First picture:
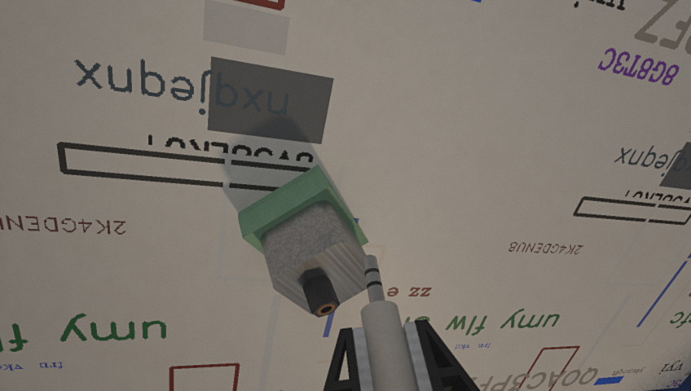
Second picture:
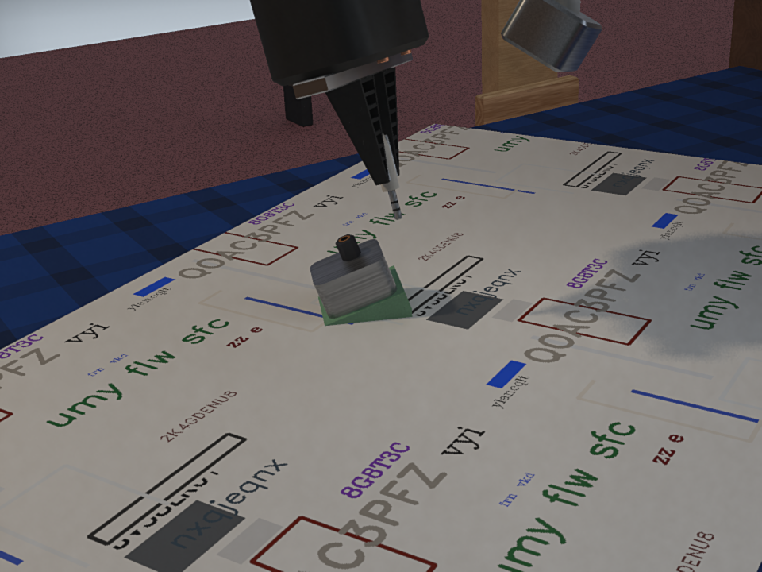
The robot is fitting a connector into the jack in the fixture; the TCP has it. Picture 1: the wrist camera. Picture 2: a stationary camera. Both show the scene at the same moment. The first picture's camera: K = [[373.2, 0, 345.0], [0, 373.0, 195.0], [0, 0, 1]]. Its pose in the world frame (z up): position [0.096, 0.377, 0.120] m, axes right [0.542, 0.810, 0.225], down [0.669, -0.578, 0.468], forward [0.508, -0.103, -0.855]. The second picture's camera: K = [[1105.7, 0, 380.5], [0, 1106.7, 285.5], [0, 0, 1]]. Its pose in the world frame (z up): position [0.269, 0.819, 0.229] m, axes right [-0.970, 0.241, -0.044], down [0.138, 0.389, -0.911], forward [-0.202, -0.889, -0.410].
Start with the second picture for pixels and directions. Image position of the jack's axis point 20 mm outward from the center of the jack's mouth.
[328, 202]

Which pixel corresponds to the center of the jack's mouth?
[344, 238]

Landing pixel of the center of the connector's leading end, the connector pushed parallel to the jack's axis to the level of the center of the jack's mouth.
[404, 233]

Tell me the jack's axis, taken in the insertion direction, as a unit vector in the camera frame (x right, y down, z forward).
[0.35, 0.83, 0.43]

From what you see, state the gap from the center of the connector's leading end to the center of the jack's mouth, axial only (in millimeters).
8 mm

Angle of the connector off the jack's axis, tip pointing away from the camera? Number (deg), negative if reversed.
-13

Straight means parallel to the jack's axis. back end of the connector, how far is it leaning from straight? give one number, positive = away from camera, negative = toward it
+13°

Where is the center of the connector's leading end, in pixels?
[399, 219]

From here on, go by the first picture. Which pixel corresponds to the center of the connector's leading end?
[369, 257]

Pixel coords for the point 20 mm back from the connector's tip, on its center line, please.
[384, 337]

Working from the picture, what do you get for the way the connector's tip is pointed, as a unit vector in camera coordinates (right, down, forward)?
[-0.11, -0.69, 0.71]

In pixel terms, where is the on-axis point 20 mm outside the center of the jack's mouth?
[349, 371]

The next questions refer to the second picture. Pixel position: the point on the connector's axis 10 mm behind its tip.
[393, 197]

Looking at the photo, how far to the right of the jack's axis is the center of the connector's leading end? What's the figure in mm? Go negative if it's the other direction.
+27

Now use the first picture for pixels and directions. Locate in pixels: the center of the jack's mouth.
[326, 309]

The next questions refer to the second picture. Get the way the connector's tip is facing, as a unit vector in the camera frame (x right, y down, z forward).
[0.26, 0.94, 0.21]

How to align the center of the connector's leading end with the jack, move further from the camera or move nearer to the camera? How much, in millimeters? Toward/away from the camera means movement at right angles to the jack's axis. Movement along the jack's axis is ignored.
Further, 22 mm

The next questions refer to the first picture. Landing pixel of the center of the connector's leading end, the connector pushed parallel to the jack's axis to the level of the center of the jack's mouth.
[357, 234]
